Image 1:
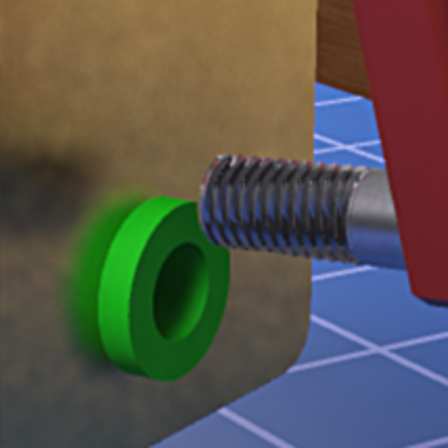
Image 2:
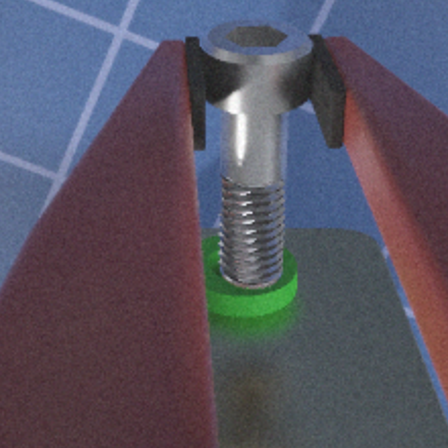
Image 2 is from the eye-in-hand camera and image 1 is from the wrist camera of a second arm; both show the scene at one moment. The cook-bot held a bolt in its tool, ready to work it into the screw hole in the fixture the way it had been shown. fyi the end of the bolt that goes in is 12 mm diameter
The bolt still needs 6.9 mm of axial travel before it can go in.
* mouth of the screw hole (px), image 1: [181, 291]
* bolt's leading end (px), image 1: [221, 199]
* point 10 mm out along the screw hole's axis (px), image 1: [246, 306]
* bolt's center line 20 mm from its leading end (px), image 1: [360, 215]
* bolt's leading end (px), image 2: [250, 270]
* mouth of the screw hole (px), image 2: [239, 263]
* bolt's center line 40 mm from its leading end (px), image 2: [255, 74]
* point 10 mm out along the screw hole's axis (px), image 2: [240, 219]
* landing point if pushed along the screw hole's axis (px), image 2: [250, 302]
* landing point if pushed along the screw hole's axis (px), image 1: [176, 190]
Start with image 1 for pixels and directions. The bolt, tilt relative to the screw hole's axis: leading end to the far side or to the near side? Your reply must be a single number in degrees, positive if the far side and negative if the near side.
1
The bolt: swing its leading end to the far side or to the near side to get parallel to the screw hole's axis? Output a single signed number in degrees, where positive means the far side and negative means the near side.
-1
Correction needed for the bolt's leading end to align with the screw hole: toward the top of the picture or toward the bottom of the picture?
down
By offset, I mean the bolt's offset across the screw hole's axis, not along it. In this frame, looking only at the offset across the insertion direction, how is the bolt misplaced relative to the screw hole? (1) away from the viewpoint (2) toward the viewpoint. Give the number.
2
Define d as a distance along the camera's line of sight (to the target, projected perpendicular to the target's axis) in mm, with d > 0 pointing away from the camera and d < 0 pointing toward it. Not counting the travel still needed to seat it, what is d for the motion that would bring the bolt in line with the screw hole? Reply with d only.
6
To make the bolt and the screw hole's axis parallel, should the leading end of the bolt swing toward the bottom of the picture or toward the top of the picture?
up
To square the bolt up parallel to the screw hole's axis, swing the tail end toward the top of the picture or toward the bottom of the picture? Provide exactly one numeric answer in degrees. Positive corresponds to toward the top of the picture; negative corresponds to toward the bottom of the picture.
-3
